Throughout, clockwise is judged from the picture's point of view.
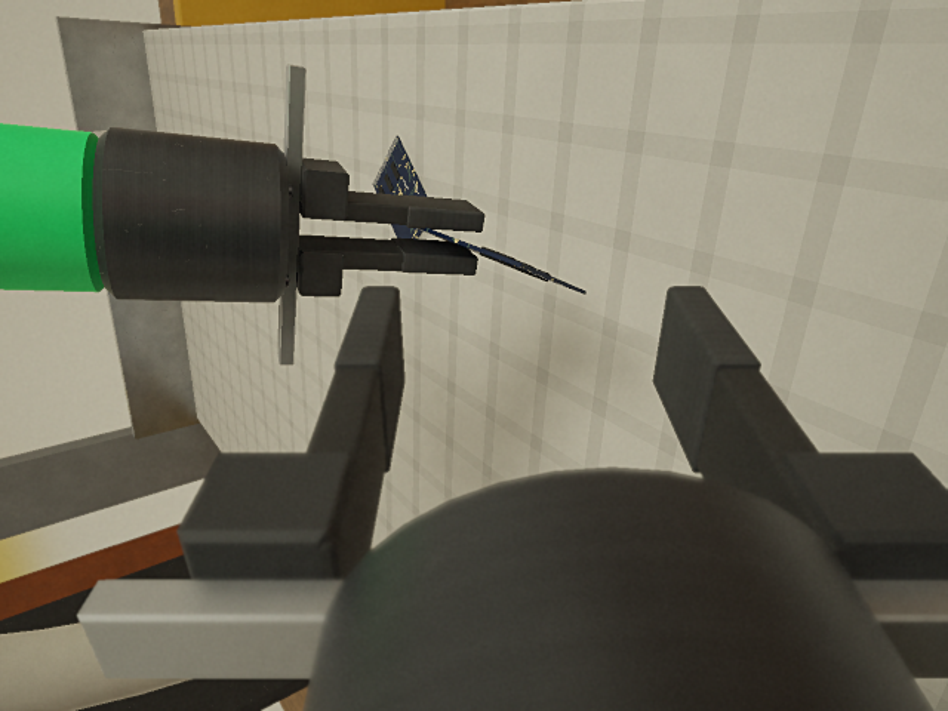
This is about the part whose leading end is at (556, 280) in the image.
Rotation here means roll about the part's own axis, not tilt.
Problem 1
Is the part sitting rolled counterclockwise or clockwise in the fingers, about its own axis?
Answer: clockwise
